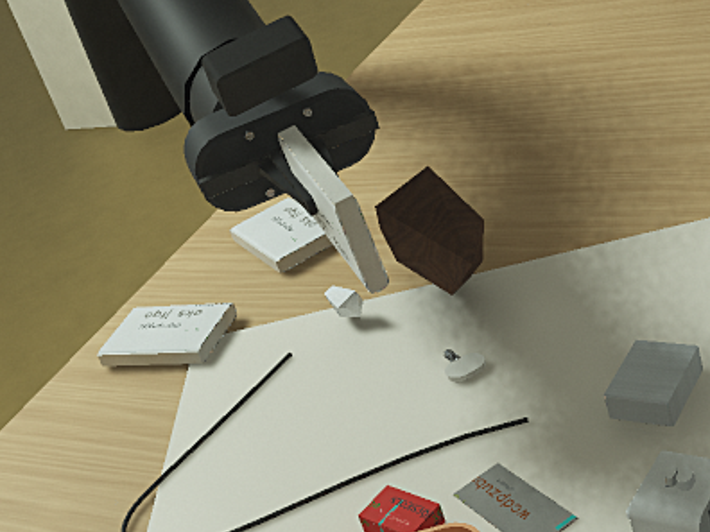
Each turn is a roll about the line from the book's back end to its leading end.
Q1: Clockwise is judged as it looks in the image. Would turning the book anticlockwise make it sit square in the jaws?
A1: no
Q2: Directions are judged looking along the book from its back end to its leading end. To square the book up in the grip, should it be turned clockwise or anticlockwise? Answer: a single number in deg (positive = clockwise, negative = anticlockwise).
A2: -4
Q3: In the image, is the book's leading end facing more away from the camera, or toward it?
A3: toward
